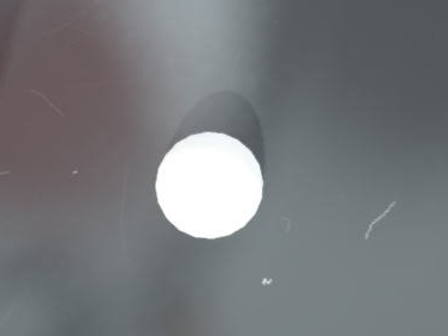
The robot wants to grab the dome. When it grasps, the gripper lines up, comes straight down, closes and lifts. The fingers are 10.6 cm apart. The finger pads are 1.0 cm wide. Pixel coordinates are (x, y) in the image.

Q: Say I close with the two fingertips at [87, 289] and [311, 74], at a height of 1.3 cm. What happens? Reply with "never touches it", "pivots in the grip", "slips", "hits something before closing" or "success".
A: slips
